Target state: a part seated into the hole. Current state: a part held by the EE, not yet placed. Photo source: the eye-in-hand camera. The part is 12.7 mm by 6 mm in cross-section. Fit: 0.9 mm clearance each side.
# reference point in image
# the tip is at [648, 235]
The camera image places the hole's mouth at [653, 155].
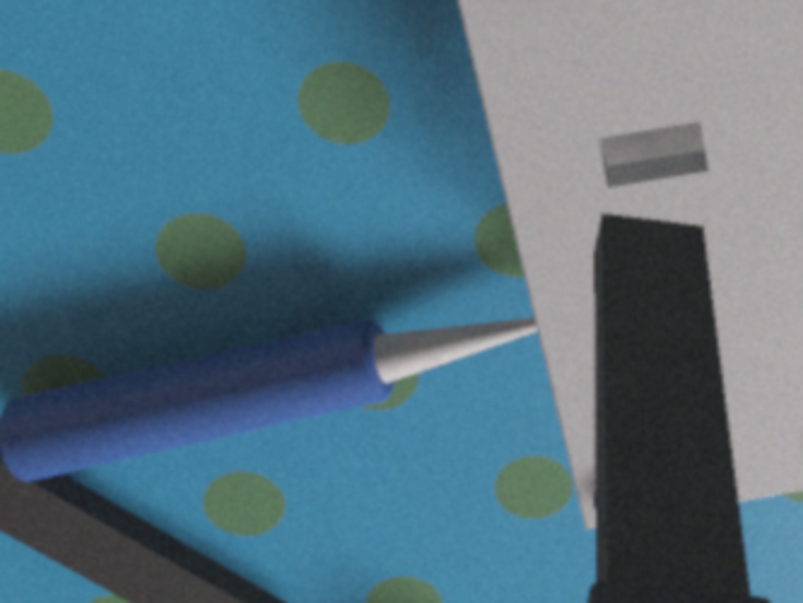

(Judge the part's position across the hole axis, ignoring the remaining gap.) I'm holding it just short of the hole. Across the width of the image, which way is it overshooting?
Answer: To the left.

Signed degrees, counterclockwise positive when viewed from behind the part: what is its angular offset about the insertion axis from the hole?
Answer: -20.1

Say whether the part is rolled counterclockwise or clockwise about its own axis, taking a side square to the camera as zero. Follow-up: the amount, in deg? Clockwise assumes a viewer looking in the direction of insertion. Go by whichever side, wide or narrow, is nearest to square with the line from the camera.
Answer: 13.7° clockwise

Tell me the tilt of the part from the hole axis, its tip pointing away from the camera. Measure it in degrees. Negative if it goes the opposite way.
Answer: -7.3

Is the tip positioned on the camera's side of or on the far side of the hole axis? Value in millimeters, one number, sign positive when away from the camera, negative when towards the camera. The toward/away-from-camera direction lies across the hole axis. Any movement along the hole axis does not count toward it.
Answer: 0

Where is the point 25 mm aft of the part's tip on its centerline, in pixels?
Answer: [657, 366]

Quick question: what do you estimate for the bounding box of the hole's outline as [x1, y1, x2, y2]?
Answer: [597, 121, 709, 188]

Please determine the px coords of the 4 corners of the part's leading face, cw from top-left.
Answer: [606, 215], [695, 226], [688, 255], [600, 244]

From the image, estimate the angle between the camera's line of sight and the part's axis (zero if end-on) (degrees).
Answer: 34.8

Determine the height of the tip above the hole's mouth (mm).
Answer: 24

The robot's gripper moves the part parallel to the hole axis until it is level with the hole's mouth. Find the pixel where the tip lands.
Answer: [645, 157]

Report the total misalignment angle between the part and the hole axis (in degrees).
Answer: 7.3
